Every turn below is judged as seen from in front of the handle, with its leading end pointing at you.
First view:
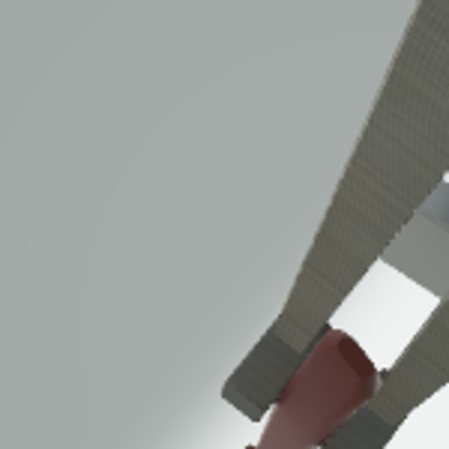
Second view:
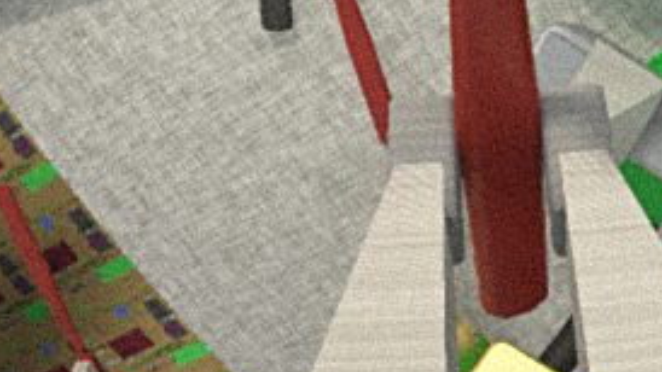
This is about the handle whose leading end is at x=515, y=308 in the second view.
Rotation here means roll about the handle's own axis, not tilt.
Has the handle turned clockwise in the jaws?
yes
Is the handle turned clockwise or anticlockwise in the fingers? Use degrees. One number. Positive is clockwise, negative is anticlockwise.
+15
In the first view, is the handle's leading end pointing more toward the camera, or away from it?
toward
